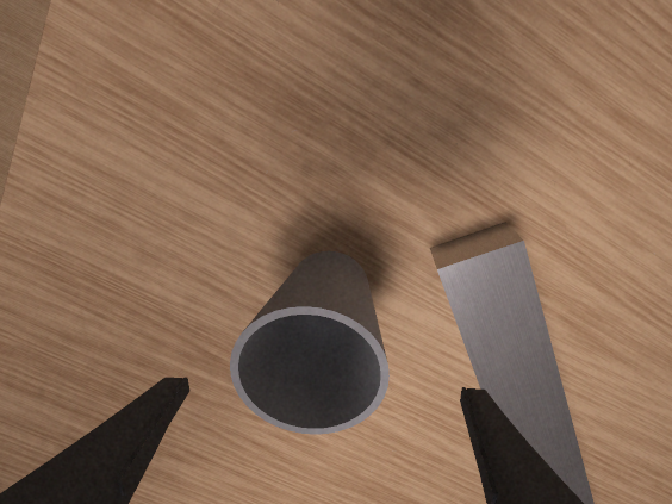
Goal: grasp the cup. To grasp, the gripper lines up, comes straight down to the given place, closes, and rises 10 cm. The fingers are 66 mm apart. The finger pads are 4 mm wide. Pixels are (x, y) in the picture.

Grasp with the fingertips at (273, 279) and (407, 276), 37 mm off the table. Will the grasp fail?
Yes.
